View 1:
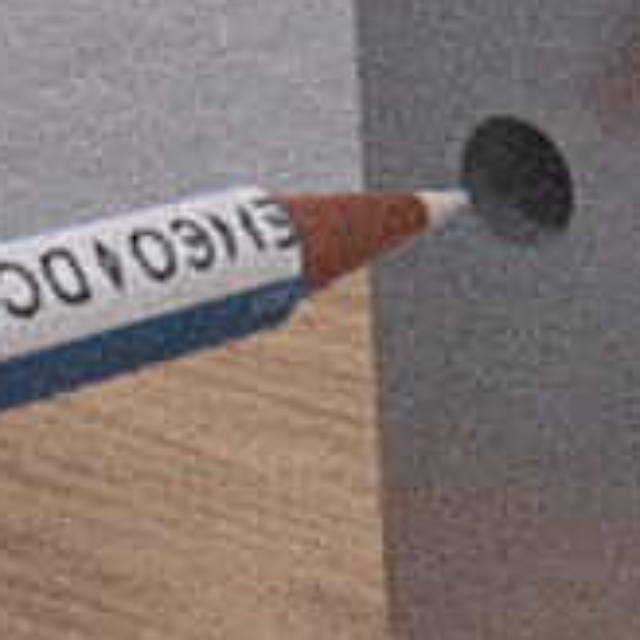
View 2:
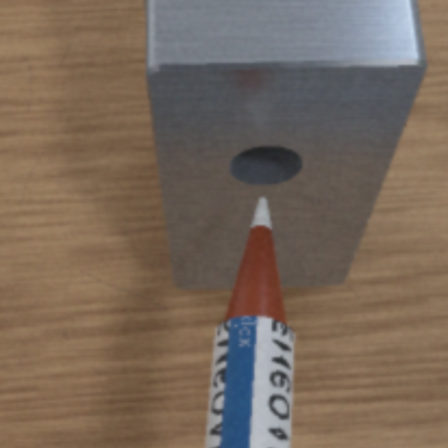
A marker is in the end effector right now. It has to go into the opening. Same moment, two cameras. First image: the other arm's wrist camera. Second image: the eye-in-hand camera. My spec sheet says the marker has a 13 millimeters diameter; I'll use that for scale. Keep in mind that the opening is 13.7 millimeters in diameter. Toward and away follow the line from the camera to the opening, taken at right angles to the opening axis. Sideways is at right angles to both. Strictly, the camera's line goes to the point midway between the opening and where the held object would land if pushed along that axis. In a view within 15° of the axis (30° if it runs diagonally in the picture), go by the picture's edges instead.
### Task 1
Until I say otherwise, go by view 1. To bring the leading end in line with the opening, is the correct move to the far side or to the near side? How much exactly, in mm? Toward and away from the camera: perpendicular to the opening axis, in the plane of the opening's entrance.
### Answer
near side, 0.5 mm

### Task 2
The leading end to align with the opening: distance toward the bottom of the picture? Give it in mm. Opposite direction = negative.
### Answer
1.0

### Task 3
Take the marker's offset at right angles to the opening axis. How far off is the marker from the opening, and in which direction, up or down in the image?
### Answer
1.0 mm up

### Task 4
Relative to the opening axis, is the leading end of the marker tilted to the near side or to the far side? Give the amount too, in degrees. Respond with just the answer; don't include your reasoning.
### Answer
near side, 1°

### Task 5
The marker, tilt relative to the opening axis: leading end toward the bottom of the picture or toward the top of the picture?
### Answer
down
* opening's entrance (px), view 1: (516, 183)
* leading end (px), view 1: (463, 200)
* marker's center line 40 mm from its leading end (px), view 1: (131, 290)
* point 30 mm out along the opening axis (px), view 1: (318, 289)
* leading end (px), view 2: (262, 200)
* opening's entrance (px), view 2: (265, 166)
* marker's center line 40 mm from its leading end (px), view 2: (250, 406)
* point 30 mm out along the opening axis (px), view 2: (274, 317)
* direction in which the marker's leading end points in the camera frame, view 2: [0.08, -0.88, 0.47]
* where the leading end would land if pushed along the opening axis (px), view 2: (260, 164)
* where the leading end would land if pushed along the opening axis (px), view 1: (508, 176)
